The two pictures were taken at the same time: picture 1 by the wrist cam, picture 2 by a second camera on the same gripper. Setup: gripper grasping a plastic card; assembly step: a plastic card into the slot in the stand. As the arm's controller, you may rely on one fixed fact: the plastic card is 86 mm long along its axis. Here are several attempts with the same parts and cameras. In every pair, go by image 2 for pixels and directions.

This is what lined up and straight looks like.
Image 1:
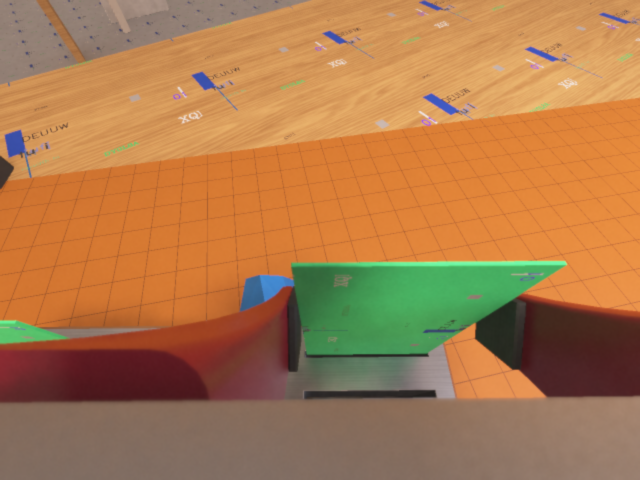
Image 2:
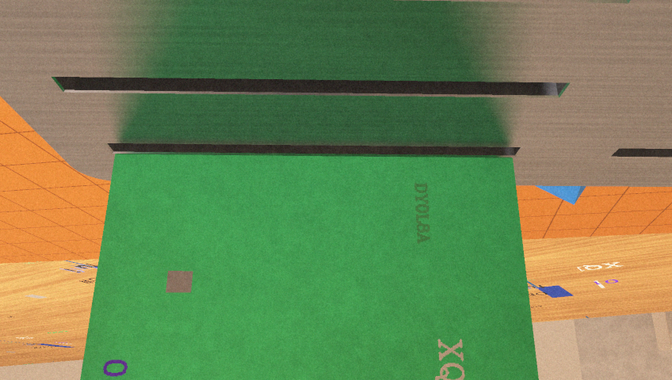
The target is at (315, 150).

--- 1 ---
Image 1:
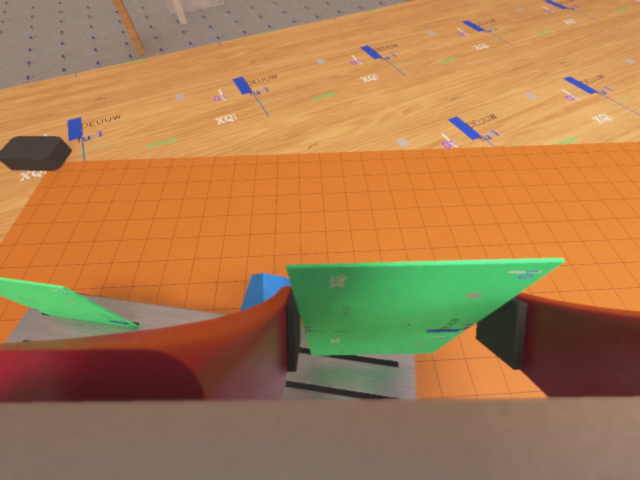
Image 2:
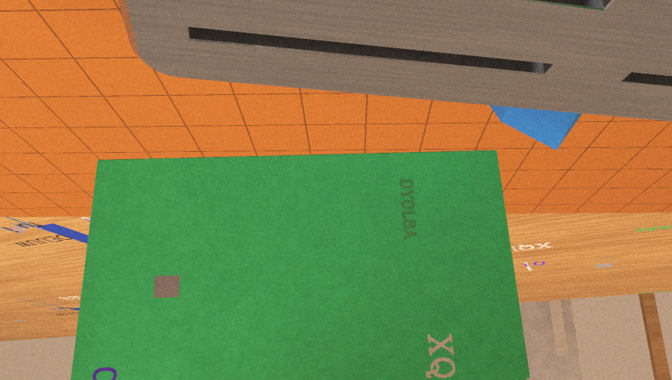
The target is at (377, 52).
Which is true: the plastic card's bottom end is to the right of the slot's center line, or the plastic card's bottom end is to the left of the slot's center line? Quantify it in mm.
Left, 11.3 mm

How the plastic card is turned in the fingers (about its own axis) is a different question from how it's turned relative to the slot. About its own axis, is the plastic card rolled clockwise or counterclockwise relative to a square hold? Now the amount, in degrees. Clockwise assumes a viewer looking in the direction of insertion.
0.0°

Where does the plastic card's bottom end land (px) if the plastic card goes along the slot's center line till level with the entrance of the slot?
(302, 42)

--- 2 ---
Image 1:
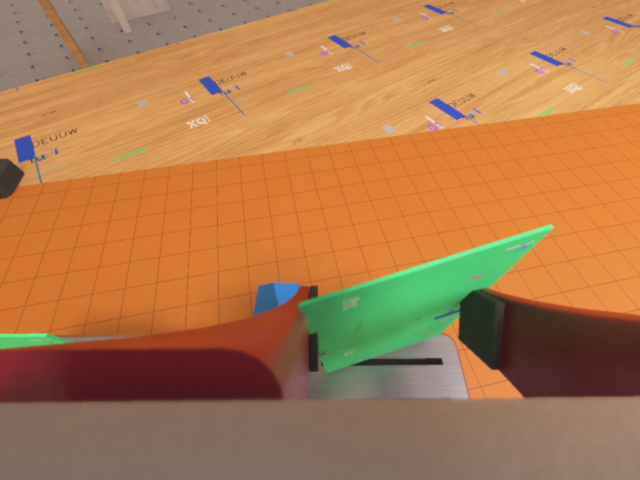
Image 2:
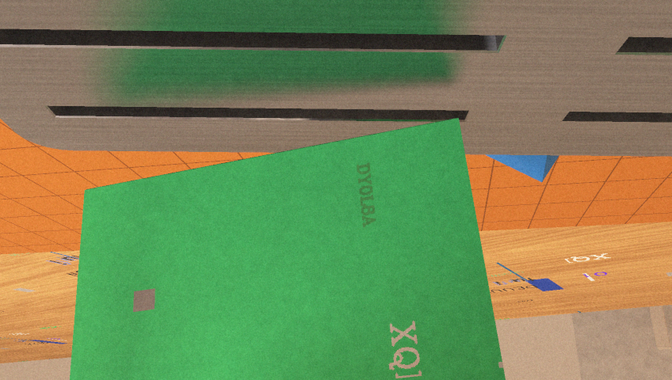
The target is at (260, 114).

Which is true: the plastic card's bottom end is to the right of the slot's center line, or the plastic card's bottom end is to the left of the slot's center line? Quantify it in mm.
Right, 0.2 mm

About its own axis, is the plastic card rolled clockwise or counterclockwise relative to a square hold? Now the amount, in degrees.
Counterclockwise, 15.9°

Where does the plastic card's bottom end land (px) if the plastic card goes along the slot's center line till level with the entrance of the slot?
(261, 124)

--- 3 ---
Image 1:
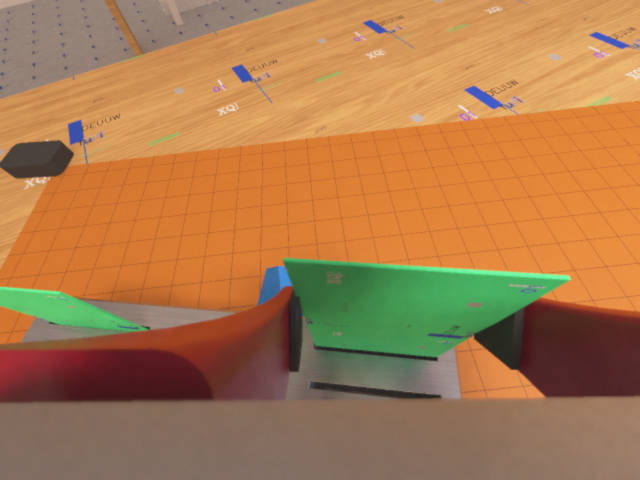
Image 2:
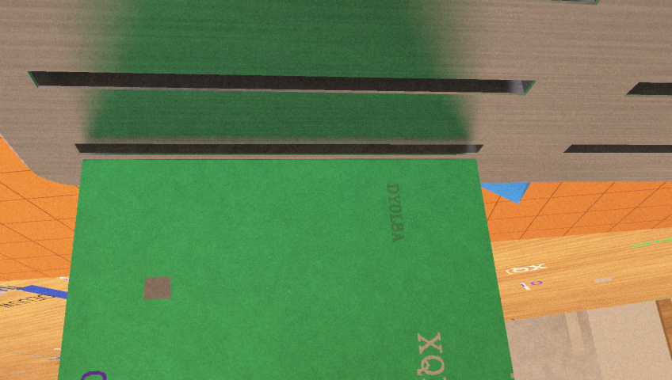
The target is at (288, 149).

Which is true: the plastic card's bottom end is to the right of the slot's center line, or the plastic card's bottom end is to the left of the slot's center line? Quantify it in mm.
Left, 0.1 mm

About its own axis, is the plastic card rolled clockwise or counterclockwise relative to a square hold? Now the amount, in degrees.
Clockwise, 6.4°

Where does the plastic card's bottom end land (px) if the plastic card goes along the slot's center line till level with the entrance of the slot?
(288, 150)

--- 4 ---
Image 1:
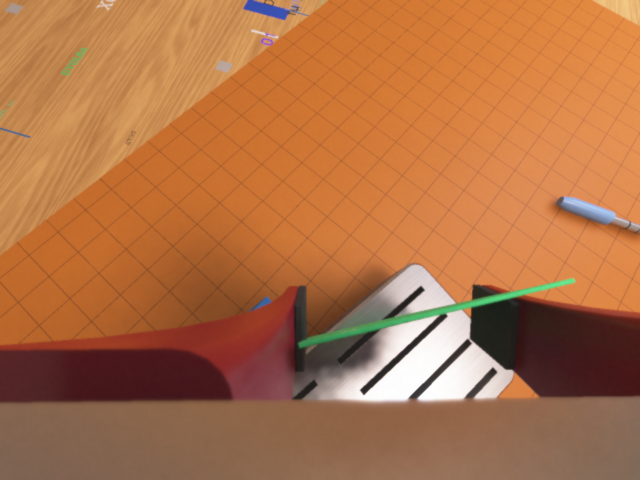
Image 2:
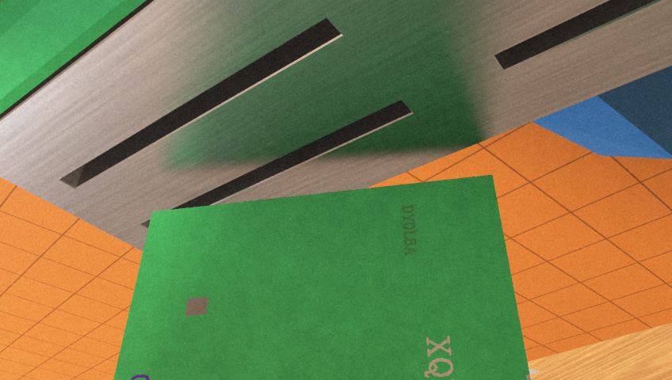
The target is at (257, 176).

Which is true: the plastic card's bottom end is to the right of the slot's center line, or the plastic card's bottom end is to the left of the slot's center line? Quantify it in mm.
Right, 9.4 mm

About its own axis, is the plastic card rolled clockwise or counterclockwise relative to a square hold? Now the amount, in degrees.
Counterclockwise, 12.2°

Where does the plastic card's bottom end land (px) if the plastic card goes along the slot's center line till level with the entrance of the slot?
(316, 176)

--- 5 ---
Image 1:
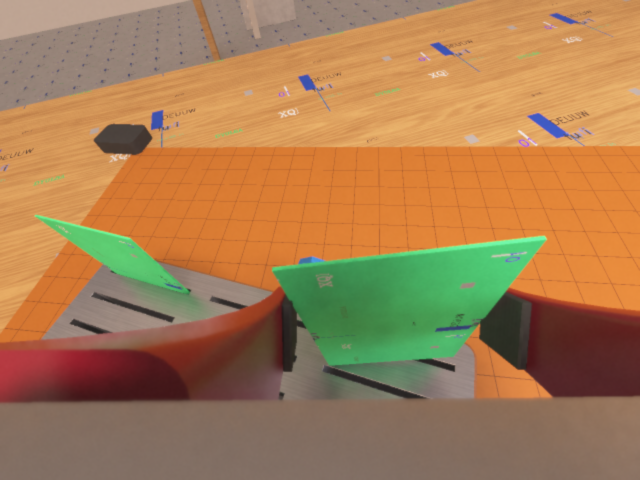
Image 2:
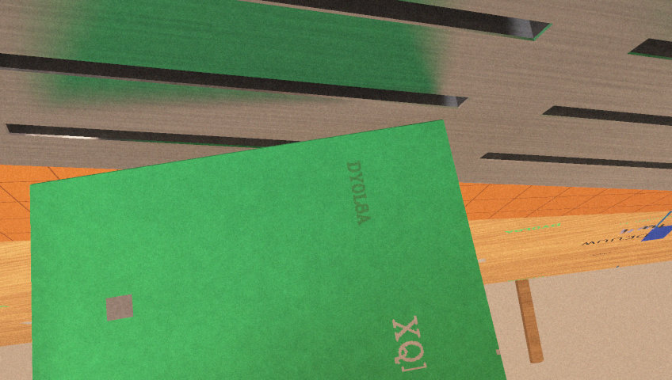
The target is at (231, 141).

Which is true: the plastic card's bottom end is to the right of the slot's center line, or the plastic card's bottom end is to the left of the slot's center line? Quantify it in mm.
Right, 1.2 mm

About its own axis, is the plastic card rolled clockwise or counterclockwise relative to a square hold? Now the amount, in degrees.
Counterclockwise, 1.1°

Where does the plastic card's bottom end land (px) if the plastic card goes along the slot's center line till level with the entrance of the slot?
(239, 124)
